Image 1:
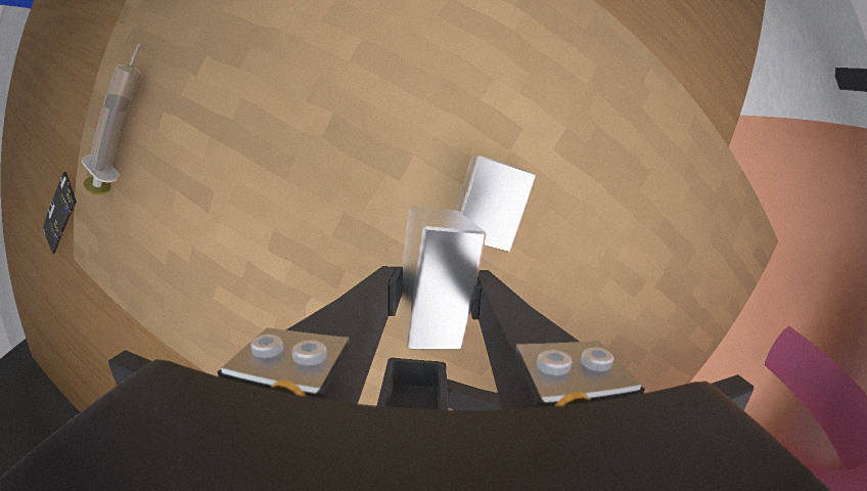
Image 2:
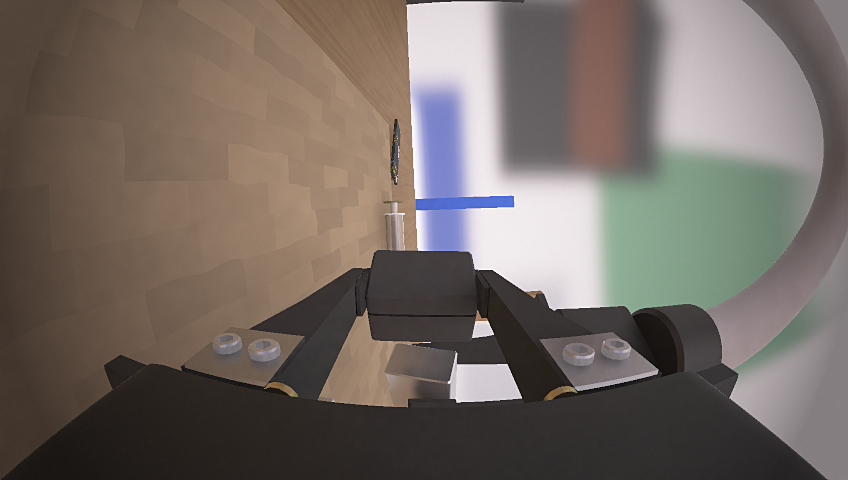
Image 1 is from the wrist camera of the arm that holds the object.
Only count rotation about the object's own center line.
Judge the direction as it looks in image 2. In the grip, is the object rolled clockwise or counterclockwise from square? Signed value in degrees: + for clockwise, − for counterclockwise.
+13

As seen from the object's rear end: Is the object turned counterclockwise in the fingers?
Yes

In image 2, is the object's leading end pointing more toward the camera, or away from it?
Toward
